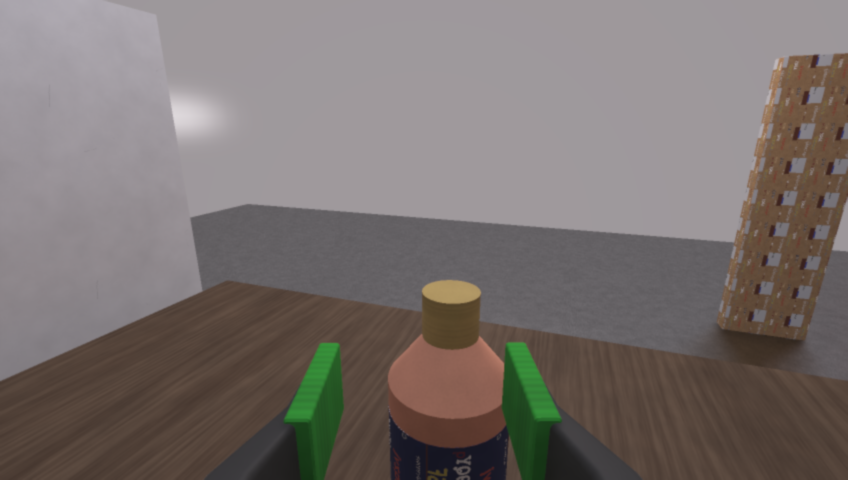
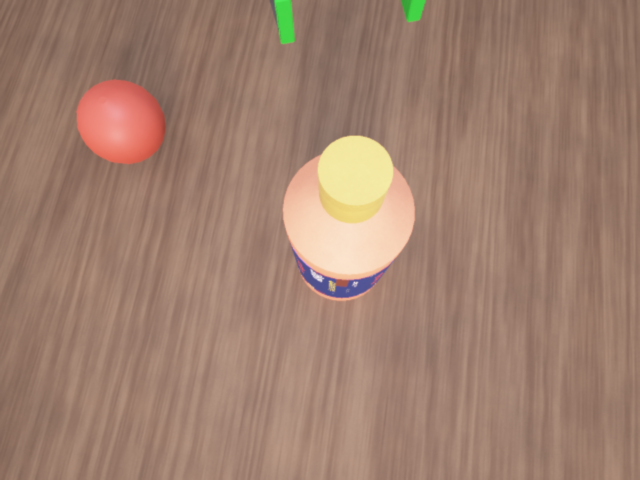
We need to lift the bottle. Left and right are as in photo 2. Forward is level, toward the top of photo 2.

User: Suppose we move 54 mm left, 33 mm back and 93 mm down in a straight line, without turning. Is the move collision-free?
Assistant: Yes
